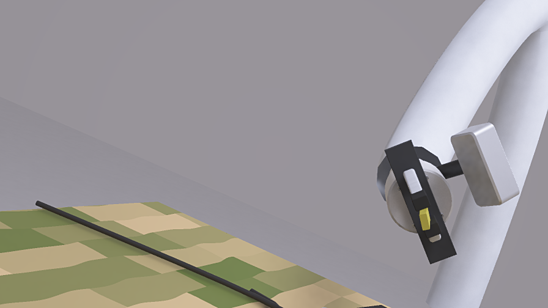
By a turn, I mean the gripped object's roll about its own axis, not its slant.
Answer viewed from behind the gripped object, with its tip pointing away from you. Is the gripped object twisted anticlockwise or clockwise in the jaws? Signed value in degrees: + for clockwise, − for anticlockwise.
-8.9

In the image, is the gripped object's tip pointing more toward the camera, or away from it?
Toward

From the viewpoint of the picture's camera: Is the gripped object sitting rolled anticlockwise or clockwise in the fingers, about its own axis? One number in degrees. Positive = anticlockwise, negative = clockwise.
-8.9

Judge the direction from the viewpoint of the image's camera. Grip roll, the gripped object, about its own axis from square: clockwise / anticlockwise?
Clockwise
